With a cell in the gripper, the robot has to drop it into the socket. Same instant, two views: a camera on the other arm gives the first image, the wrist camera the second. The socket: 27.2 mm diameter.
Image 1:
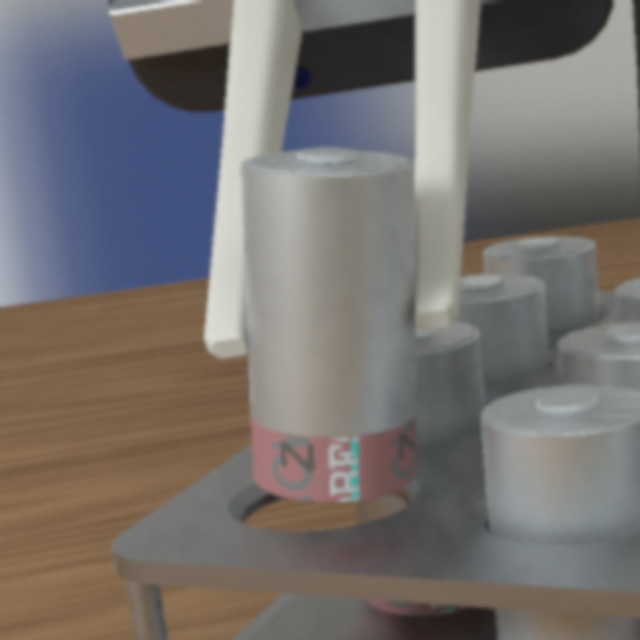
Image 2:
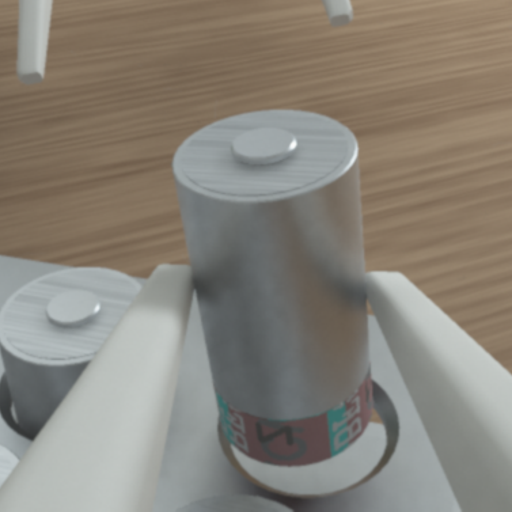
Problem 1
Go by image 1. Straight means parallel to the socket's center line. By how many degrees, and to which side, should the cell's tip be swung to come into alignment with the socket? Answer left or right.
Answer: 4.8 degrees, right
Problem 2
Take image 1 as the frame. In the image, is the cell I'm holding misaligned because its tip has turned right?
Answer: No
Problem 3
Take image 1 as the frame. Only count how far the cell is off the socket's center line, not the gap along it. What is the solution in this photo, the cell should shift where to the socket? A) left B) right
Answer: A
